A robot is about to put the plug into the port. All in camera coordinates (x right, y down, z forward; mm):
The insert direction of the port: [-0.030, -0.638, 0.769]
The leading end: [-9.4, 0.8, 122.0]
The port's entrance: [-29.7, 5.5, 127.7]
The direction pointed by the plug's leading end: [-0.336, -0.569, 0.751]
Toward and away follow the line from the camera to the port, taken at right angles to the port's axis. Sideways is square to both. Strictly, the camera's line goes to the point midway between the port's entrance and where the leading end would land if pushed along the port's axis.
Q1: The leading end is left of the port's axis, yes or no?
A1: No

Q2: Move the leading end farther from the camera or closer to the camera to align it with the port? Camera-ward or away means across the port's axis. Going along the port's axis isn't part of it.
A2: Farther

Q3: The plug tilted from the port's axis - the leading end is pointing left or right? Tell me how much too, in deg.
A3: Left, 17.0 degrees

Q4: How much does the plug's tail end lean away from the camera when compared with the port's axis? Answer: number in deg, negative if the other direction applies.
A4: -6.1
